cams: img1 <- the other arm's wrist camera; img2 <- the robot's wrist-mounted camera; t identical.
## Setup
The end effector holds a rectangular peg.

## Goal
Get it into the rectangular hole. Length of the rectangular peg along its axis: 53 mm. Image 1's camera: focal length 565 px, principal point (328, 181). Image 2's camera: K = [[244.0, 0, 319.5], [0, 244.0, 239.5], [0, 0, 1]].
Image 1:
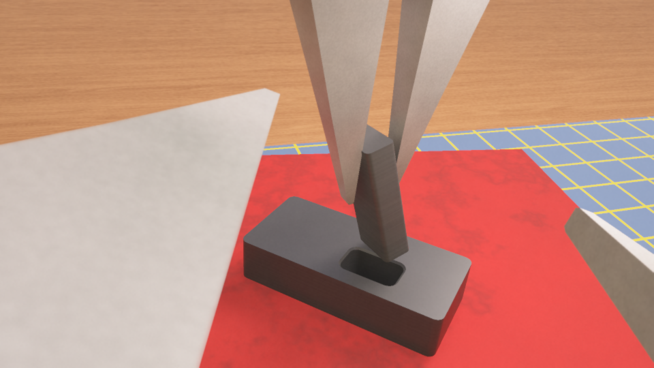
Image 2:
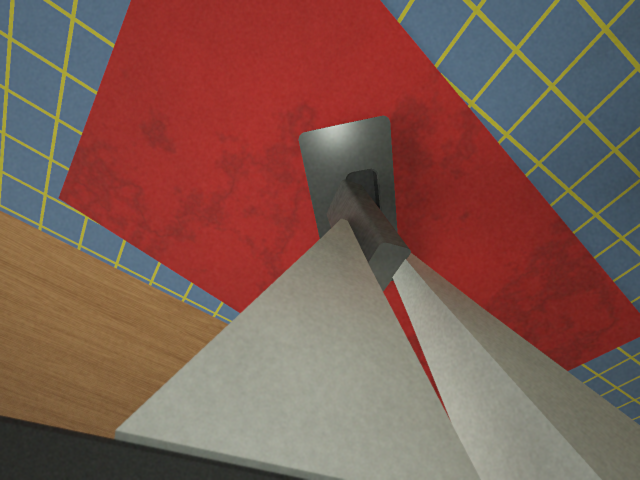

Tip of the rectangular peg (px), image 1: (384, 243)
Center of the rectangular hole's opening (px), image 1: (372, 265)
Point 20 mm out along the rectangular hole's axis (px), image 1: (377, 227)
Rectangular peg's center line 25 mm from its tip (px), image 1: (375, 197)
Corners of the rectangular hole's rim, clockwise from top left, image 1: (353, 246), (406, 266), (392, 287), (337, 265)
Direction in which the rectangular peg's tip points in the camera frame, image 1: [0.19, 0.81, 0.55]
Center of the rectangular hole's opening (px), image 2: (364, 195)
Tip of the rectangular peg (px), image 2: (344, 201)
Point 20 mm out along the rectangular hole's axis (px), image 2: (369, 207)
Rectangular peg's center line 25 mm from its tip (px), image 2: (357, 226)
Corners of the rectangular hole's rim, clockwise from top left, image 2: (346, 174), (376, 169), (380, 215), (352, 219)
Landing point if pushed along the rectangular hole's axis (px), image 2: (343, 198)
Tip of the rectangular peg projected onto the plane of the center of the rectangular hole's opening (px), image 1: (382, 252)
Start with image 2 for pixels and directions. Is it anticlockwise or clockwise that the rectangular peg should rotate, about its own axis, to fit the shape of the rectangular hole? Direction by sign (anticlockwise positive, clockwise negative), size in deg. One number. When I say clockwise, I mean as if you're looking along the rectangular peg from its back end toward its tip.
32
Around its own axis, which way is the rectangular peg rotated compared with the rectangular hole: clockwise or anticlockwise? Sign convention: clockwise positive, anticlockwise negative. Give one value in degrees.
32
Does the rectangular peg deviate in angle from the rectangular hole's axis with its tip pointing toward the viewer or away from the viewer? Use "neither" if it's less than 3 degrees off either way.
Toward
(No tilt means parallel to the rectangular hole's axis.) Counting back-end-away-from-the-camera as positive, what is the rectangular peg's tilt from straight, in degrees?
13 degrees
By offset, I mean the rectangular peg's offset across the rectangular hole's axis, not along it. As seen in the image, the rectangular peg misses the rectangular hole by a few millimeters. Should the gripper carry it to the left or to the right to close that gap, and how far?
To the right, 10 mm
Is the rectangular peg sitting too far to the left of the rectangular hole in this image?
Yes
